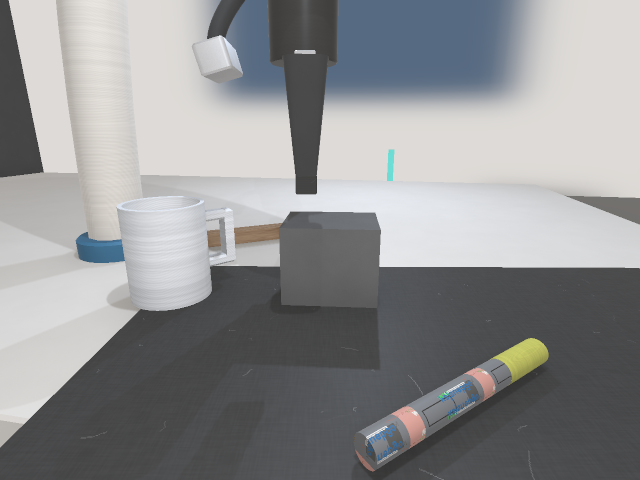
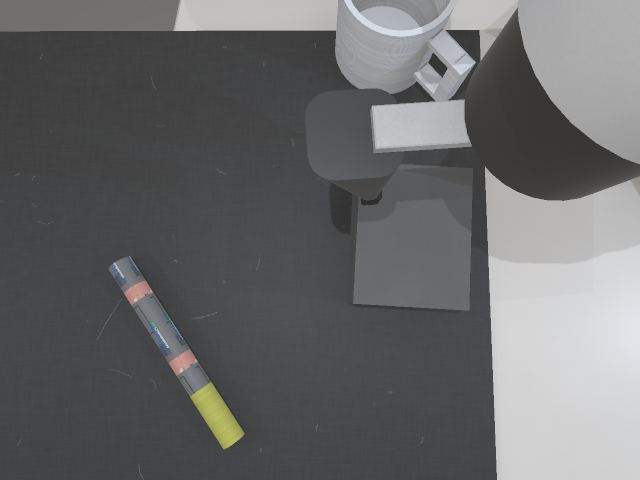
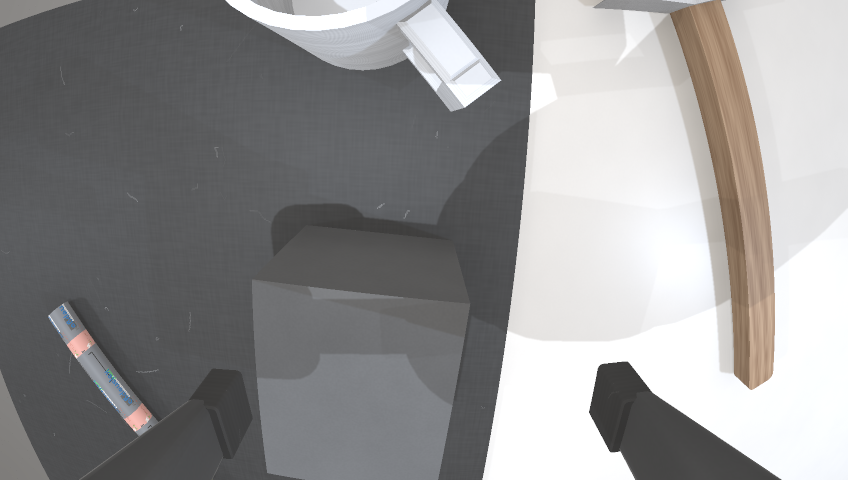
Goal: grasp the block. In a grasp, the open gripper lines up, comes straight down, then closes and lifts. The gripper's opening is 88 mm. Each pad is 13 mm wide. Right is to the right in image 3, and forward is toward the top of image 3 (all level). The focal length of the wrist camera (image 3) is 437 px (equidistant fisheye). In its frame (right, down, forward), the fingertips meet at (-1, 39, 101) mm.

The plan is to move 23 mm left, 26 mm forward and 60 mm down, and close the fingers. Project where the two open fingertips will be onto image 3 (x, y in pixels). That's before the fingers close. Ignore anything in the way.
(237, 237) and (479, 232)

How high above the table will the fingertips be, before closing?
35 mm

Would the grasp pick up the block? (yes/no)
no

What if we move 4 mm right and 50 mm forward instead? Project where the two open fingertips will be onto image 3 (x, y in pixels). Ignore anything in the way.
(232, 199) and (637, 193)

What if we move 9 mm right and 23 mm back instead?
(295, 463) and (606, 450)
